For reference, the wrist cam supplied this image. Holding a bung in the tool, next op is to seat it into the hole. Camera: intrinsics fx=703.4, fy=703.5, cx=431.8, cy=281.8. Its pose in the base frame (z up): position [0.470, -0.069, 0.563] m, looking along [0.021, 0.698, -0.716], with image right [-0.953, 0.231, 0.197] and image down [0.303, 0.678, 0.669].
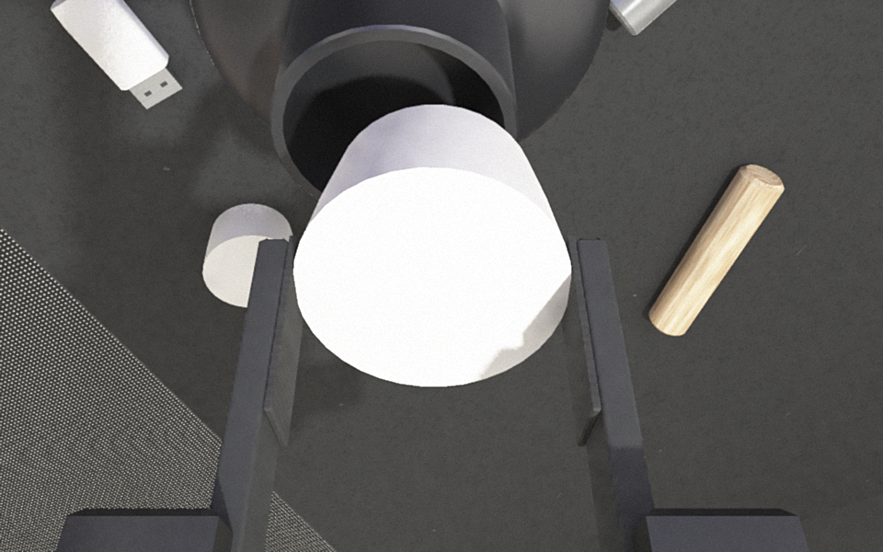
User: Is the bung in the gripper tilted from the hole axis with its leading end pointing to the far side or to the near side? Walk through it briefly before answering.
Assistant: If it were straight, the bung would be seen about 44° from end-on
It's seen about 31° from end-on
Its back end leans 44 - 31 = 13° to the near side, so its leading end points to the far side
Answer: far side
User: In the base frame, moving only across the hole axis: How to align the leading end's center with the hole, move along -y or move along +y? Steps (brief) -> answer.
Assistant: Move right ≈ -6.4 mm, along [-0.94, 0.27, 0.19]
Move to the far side ≈ -4.9 mm, along [0.24, 0.96, -0.15]
y: -6.4 × 0.27 + -4.9 × 0.96 = -6.4 mm
Answer: -y
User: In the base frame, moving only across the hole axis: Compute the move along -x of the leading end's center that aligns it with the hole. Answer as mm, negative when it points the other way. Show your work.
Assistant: Move right ≈ -6.4 mm, along [-0.94, 0.27, 0.19]
Move to the far side ≈ -4.9 mm, along [0.24, 0.96, -0.15]
x: -6.4 × -0.94 + -4.9 × 0.24 = 4.8 mm
Answer: -4.8
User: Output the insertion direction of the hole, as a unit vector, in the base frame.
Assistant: [-0.22, -0.09, -0.97]
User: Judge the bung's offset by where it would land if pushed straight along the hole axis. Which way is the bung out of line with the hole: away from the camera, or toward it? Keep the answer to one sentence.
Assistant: It is out of line away from the camera.
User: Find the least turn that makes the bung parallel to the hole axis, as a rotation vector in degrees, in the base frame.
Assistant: [-13, 2, 3]
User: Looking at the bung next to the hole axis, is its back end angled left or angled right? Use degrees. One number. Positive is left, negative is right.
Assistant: 1
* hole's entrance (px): x=394, y=139
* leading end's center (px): x=434, y=198
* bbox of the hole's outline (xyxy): [283, 40, 504, 216]
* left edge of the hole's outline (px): x=283, y=135
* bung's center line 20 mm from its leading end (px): x=432, y=278
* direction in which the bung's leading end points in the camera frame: [0.01, -0.62, 0.79]
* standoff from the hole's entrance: 7.8 mm
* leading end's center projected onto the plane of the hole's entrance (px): x=434, y=164
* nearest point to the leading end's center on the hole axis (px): x=392, y=173
